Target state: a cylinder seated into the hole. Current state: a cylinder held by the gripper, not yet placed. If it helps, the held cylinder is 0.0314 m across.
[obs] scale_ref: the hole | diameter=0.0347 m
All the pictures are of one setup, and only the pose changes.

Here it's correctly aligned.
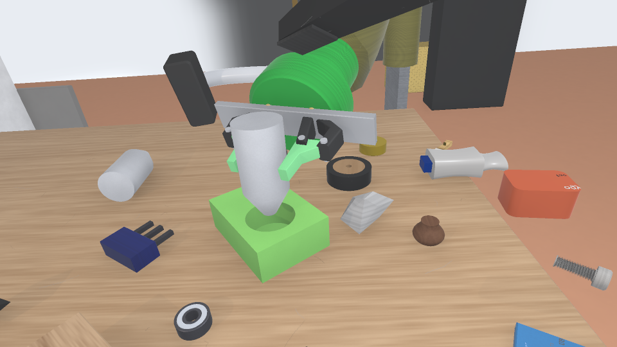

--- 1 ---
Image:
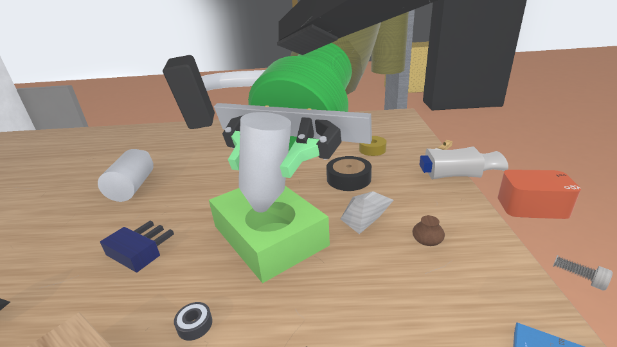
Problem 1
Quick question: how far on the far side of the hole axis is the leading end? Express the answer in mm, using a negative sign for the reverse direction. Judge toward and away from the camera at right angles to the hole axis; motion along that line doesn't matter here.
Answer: 9.6

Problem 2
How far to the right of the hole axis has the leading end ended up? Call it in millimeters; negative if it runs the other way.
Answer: -6.0

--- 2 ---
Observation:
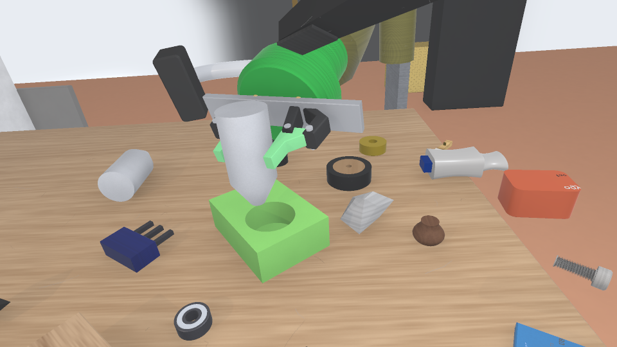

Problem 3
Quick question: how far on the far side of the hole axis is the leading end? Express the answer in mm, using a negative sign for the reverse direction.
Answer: 4.0

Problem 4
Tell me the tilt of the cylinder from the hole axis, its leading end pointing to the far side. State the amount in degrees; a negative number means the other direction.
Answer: -1

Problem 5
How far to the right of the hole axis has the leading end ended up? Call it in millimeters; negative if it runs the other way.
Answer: -6.8

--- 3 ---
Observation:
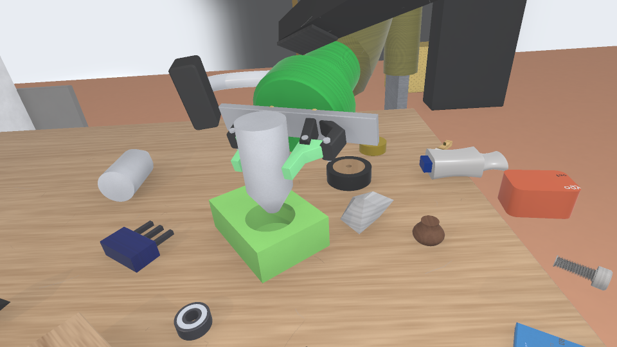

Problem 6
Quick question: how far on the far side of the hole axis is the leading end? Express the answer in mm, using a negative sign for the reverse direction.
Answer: 3.3

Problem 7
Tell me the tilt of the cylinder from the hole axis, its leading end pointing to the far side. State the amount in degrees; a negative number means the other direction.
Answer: 2

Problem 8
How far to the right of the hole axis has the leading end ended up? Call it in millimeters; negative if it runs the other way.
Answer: 2.5

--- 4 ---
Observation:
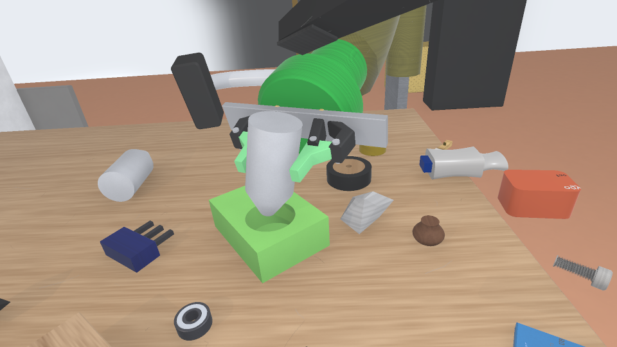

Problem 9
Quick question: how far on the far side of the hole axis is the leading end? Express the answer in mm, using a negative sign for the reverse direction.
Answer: -2.3

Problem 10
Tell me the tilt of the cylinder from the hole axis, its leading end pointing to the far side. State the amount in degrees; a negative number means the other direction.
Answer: 4

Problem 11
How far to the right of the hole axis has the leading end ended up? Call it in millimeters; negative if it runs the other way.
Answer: -1.5

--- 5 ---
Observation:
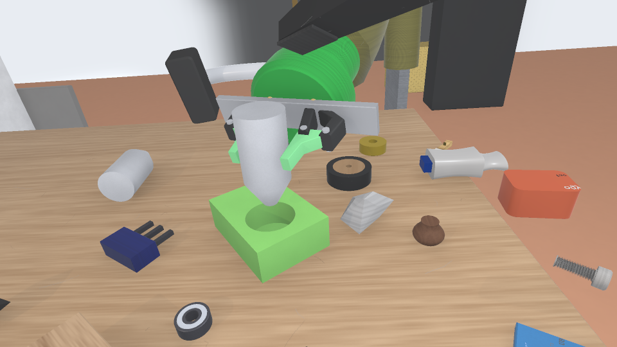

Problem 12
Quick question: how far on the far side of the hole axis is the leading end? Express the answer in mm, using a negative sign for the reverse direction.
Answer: 2.3

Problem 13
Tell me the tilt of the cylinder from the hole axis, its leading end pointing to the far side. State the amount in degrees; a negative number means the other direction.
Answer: 2

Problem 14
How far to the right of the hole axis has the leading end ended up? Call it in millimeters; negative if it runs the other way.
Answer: 1.7
